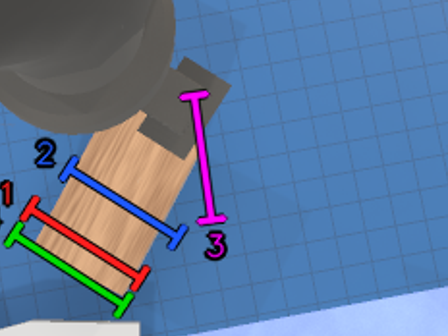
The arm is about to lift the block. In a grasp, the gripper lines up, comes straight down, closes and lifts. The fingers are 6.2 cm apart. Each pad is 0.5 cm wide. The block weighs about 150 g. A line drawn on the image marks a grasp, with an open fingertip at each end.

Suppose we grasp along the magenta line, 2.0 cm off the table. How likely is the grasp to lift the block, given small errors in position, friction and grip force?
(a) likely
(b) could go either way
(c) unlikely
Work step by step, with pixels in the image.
Open fingertips: (194, 95) and (211, 219)
Way in: clear.
The fingers overlap it by 5.0 cm from their tips.
They meet a corner or a slope.
That's too steep for friction to hold.
Answer: c
